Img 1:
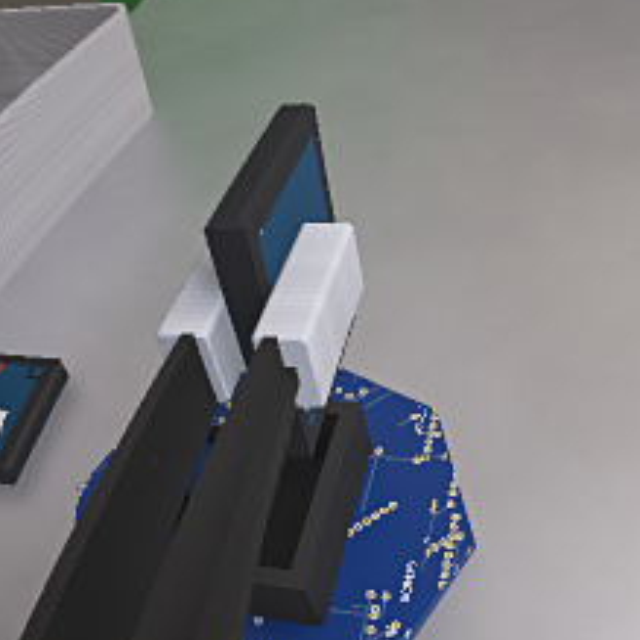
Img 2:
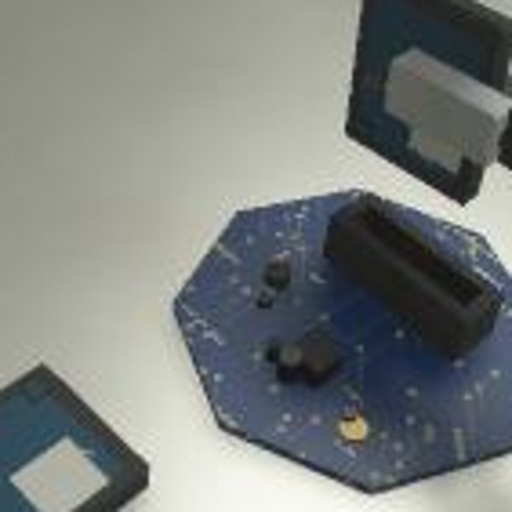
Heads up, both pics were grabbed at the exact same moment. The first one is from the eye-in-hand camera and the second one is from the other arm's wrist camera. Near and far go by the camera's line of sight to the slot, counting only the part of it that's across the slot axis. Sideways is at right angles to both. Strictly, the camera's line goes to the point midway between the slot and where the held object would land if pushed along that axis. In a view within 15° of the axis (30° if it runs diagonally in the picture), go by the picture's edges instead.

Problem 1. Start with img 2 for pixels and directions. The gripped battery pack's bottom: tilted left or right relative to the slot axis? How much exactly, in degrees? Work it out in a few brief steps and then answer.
Bottom at (409, 167)
30 mm back along its center line: (427, 66)
If it were straight, that would be at (433, 70)
The difference has a component of 6.2 px left
At about 4.38 px/mm, that's 6.2 / 4.38 = 1.4 mm
Its top leans asin(1.4 / 30) = 3° that way, so its bottom points right
Final answer: 3° right
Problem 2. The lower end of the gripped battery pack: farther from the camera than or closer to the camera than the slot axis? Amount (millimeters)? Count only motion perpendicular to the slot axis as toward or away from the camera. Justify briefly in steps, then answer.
Img 2: bottom at (409, 167), slot at (415, 253)
Img 1: bottom at (319, 386), slot at (297, 485)
Let g be the gap along the axis, d the offset away from img 2's camera, and s the offset to the right in img 2
s ≈ -6.8 mm
In img 2 it looks 19.9 mm out along the axis: 0.72 g + 0.7 d + 0.01 s = 19.9
In img 1 it looks 11.0 mm across the axis (right is positive): 1.0 d - 0.05 s = 11.0
Solving: g = 17.4 mm, d = 10.7 mm
Final answer: 10.7 mm farther
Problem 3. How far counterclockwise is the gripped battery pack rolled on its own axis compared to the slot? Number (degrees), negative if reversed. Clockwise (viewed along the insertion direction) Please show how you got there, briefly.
Across its bottom, its midline runs from (355, 135) to (466, 201)
Matched to the slot, that would run from (357, 133) to (463, 203)
So it's rolled about 3° counterclockwise
Final answer: 3
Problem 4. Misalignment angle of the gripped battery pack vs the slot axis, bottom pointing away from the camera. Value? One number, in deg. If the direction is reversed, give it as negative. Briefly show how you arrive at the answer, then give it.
Bottom at (409, 167)
30 mm back along its center line: (427, 66)
If it were straight, that would be at (433, 70)
The difference has a component of 2.0 px farther from the camera
At about 2.5 px/mm, that's 2.0 / 2.5 = 0.8 mm
Its top leans asin(0.8 / 30) = 2° that way, so its bottom points closer to the camera
Final answer: -2
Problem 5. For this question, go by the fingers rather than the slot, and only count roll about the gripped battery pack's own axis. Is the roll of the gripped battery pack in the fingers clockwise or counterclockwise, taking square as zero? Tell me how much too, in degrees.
0°
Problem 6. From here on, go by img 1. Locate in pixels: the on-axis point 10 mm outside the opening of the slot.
(285, 454)
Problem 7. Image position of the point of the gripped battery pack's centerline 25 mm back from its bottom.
(291, 282)
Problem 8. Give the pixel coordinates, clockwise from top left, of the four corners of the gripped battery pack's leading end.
(329, 325), (349, 326), (308, 456), (286, 454)
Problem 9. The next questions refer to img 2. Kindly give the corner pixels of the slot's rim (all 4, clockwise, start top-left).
(349, 217), (370, 204), (484, 291), (464, 306)
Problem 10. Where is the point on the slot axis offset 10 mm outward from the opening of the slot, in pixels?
(423, 224)
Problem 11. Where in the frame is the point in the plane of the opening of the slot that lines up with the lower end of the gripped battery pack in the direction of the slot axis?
(396, 218)
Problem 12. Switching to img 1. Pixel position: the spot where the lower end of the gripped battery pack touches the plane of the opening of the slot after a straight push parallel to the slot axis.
(337, 443)
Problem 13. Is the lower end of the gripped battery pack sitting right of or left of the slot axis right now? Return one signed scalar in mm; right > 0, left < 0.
10.7
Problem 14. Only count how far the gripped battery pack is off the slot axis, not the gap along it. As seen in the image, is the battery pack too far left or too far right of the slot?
Too far right
